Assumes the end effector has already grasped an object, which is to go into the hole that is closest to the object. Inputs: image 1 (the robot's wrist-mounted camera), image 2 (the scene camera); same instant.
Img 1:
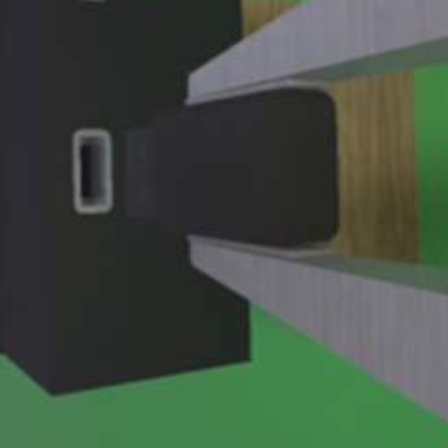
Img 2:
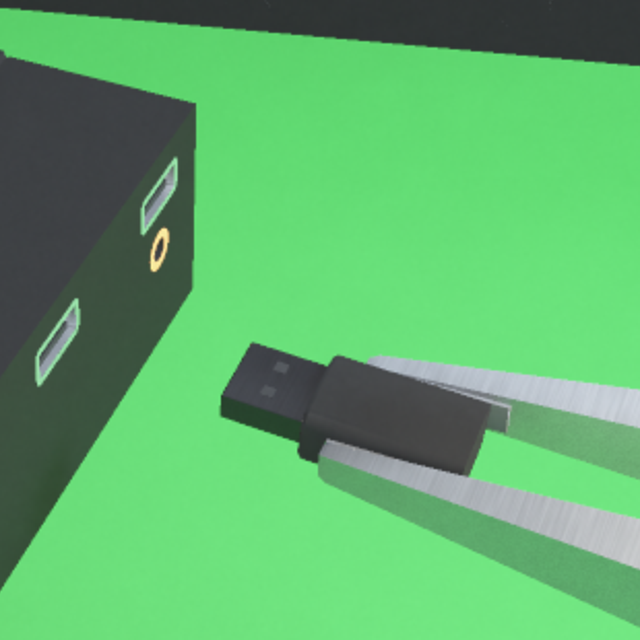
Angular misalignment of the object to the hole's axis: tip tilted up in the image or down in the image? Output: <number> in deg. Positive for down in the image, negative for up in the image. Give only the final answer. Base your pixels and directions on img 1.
+1
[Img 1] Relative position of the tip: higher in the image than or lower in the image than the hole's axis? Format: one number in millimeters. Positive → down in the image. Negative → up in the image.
+0.5
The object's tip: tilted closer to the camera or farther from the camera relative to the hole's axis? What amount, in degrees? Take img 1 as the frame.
3° closer
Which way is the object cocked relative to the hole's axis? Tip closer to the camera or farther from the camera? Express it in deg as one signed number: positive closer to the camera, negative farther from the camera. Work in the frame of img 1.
+3
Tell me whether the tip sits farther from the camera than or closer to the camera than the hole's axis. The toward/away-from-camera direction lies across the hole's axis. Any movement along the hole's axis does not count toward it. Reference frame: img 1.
Closer
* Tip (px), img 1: (139, 173)
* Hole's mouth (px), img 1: (92, 171)
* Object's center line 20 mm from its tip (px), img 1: (219, 169)
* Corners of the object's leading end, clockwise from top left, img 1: (124, 129), (153, 130), (154, 215), (125, 217)
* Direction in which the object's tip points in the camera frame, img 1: [-0.52, 0.04, 0.86]
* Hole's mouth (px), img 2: (57, 341)
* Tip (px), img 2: (235, 378)
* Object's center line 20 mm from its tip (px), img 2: (370, 422)
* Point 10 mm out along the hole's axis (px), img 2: (120, 360)
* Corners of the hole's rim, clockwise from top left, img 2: (75, 304), (75, 327), (39, 380), (38, 356)
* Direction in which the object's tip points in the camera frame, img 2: [-0.92, -0.29, 0.26]
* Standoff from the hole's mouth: 27.9 mm
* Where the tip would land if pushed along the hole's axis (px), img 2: (55, 325)
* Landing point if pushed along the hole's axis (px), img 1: (72, 174)
